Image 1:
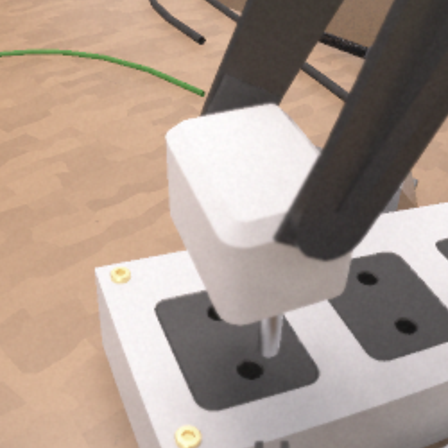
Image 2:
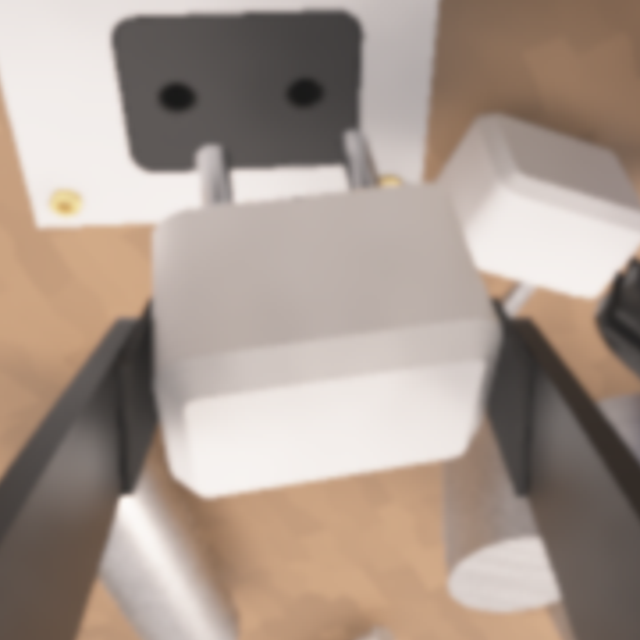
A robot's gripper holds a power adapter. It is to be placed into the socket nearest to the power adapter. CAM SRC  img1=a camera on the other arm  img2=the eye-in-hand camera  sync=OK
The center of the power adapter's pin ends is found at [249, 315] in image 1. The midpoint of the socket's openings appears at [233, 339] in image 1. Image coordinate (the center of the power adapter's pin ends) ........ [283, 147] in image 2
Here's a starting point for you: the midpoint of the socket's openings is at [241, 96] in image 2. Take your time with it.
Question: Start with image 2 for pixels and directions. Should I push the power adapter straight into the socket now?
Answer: Not yet. Tilt the power adapter's rear end 6 degrees left and 5 degrees toward the camera, pivoting on its tip. Shift the power adapter 5.8 mm left. Then guide it straight in.

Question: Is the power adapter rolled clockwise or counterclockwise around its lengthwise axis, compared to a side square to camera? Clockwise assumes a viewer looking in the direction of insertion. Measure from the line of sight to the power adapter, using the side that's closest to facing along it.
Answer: clockwise

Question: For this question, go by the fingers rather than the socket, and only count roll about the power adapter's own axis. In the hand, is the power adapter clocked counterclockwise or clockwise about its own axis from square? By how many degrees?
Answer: clockwise, 1 degree
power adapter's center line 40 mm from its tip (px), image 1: [258, 159]
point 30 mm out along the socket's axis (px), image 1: [243, 232]
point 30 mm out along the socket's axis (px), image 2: [238, 241]
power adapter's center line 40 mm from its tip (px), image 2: [335, 424]
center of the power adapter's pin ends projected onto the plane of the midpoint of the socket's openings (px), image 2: [280, 93]
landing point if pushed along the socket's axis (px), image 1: [245, 357]

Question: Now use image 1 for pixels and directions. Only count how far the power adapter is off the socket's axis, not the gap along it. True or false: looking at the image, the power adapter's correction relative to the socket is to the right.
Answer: False

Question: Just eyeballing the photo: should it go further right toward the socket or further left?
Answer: It should go further left.
